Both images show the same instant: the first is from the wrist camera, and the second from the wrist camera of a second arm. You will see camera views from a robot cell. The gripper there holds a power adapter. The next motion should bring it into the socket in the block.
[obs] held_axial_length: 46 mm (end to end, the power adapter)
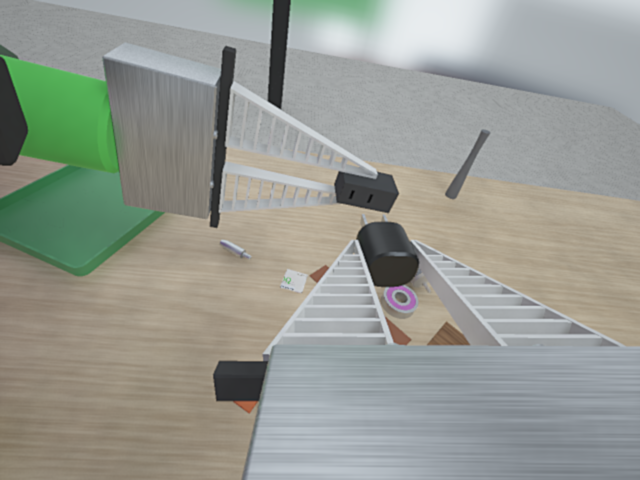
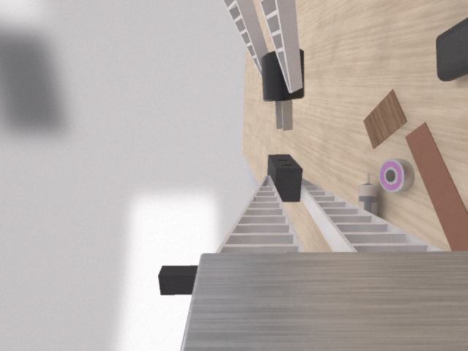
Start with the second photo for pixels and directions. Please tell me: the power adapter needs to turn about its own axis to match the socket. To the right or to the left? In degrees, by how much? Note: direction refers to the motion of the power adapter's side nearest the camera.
left, 10°
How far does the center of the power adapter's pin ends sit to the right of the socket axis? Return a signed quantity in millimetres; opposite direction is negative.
-1.5
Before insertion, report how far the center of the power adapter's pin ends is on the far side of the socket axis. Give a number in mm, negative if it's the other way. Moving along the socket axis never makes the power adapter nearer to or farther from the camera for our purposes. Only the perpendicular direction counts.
3.7
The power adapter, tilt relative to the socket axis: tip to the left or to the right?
right
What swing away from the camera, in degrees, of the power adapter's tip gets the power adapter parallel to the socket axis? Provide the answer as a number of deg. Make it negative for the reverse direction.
0
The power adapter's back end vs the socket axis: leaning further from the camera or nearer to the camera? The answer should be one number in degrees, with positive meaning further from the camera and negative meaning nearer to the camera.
0
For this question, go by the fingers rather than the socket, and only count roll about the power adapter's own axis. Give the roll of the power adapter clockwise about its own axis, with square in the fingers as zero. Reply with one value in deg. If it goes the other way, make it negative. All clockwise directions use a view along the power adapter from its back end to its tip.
6
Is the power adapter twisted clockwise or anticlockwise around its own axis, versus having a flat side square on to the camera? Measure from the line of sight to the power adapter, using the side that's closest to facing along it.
anticlockwise
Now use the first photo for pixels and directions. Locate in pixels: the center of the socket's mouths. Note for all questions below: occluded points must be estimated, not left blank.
(360, 196)
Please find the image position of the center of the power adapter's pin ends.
(372, 218)
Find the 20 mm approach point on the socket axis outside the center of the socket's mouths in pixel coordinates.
(365, 216)
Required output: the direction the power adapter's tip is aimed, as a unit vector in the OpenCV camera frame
[-0.09, -0.63, 0.78]
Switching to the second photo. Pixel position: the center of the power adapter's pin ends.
(284, 129)
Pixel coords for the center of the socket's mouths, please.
(284, 162)
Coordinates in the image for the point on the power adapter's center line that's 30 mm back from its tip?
(282, 81)
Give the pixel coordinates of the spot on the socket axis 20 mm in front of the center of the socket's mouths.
(286, 133)
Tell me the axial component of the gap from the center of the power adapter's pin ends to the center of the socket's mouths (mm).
21.9 mm
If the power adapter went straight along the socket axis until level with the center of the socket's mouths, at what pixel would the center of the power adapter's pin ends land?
(282, 161)
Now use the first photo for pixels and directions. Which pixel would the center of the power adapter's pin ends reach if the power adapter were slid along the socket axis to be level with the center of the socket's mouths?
(366, 197)
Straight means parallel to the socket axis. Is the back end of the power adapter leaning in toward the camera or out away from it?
toward
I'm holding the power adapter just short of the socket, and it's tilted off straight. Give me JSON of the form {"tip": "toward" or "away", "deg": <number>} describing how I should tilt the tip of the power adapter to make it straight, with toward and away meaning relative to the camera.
{"tip": "toward", "deg": 3}
